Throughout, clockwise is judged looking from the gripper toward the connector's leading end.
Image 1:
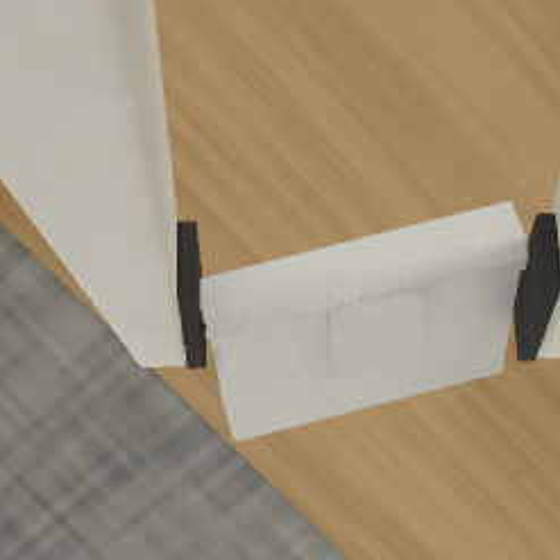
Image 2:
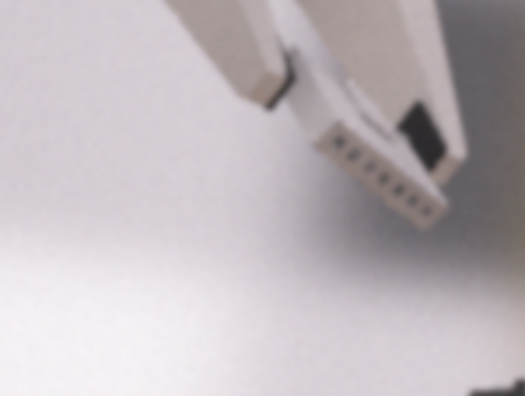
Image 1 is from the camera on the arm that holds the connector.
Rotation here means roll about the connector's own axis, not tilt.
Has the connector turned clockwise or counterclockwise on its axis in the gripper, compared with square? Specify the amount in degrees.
Counterclockwise, 14°
